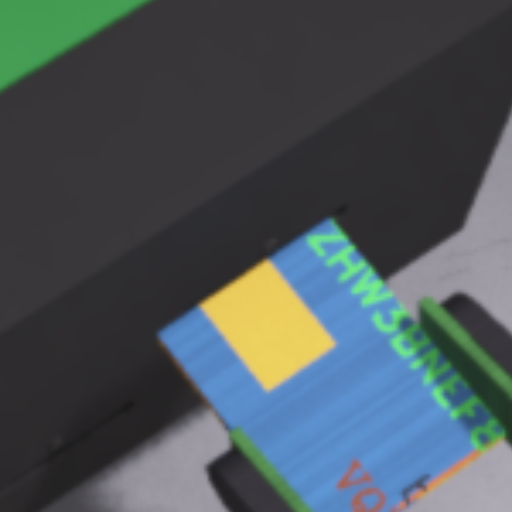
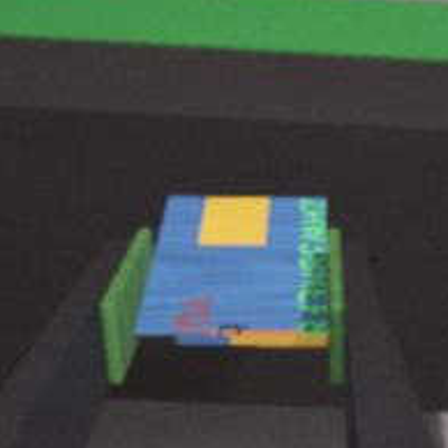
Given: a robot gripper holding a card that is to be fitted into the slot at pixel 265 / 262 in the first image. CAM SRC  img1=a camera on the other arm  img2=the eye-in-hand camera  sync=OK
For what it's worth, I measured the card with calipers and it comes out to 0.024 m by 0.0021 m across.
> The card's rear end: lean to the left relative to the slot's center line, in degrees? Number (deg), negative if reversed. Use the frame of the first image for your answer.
0

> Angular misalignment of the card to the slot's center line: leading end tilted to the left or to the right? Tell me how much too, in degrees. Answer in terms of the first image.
0°

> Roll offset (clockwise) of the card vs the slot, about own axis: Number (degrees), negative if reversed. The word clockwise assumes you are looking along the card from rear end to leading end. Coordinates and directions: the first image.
-3

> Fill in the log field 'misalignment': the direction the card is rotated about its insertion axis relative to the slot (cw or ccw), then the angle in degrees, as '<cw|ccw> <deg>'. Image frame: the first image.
ccw 3

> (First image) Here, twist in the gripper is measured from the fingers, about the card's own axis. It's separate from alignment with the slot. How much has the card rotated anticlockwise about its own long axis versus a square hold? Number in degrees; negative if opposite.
-1

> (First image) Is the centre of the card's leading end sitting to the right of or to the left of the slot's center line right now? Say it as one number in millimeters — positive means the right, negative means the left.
-3

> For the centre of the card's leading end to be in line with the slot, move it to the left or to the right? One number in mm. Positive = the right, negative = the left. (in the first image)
+3

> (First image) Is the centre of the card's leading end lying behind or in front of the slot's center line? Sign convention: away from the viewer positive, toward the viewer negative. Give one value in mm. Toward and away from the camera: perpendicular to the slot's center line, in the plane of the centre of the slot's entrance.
-17

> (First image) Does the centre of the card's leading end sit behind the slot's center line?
no
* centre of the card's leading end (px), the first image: [243, 278]
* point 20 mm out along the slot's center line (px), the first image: [365, 384]
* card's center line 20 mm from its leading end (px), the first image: [351, 413]
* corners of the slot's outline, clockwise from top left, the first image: [185, 310], [346, 205], [343, 216], [184, 320]
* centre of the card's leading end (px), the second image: [247, 202]
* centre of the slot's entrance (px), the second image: [300, 261]
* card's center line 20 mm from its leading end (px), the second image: [238, 281]
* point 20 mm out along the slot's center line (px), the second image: [299, 338]
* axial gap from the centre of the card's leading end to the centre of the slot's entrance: 5 mm
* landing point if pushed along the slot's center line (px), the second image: [249, 184]
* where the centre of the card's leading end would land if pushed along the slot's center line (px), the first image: [214, 243]
